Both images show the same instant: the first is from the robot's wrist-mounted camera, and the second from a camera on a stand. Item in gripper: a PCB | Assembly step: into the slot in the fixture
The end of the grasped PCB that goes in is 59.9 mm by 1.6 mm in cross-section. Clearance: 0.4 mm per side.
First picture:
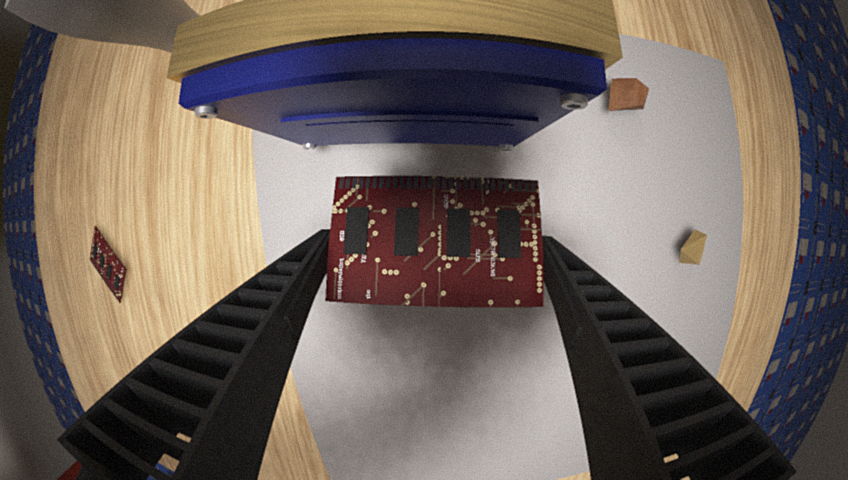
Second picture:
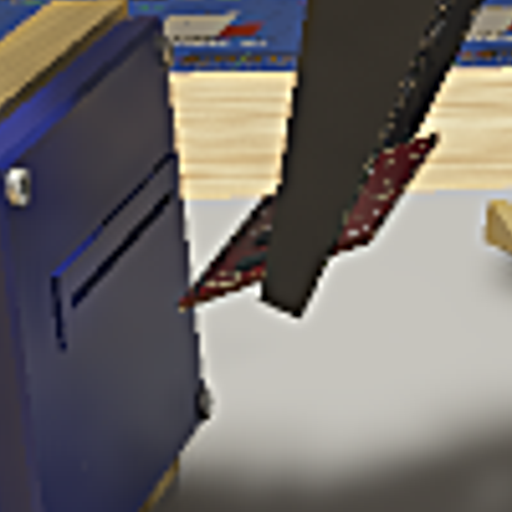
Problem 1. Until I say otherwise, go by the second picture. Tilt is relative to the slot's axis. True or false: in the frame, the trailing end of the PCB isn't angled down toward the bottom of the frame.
True

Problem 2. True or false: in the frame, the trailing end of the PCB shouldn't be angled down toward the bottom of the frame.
False

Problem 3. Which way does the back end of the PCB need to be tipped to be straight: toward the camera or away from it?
The back end needs to be tipped away from the camera.

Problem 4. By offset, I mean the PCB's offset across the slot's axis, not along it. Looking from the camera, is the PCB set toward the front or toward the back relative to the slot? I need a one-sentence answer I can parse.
It is set toward the back.
